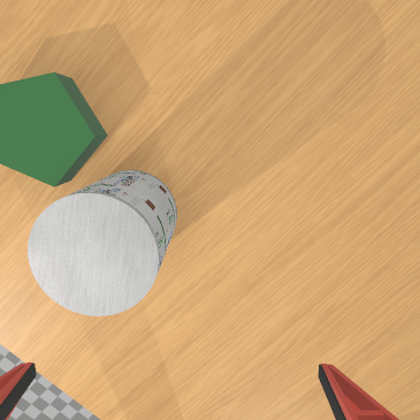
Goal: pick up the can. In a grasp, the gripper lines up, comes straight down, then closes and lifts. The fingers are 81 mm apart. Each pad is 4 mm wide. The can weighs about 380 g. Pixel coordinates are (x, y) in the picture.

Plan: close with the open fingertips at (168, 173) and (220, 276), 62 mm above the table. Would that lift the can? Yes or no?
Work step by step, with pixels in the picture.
Way in: clear.
Between the pads: nothing. They close 13 mm to the side of it.
Answer: No
